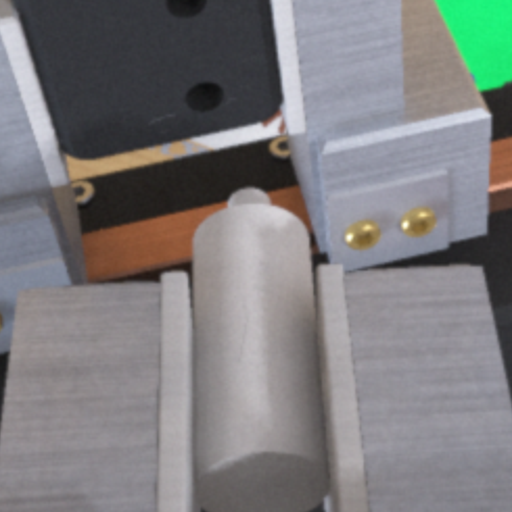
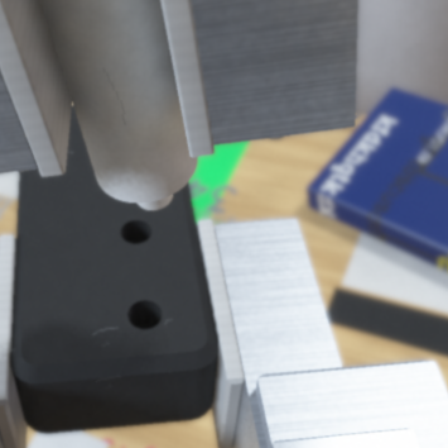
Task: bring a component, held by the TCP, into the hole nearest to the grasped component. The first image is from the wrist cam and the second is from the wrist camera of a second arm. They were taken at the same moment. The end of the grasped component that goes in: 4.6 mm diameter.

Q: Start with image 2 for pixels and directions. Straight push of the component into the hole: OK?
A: Not yet. Swing the component's tail end 9° right, pivoting on its tip. Shift the component 1 mm left and 3 mm closer to the camera. Then guide it straight in.
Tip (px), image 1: (249, 202)
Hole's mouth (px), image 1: (204, 97)
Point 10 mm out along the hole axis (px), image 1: (219, 152)
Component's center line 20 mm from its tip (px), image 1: (255, 352)
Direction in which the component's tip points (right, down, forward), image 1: [-0.07, -0.70, 0.71]
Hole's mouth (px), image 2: (144, 314)
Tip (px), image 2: (154, 196)
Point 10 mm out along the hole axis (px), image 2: (144, 270)
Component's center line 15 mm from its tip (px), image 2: (132, 105)
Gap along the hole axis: 21 mm
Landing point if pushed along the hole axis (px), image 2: (155, 298)
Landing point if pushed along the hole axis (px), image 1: (215, 78)
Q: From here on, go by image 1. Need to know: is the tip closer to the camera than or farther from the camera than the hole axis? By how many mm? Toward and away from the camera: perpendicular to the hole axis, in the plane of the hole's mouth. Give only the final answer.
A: 2 mm closer
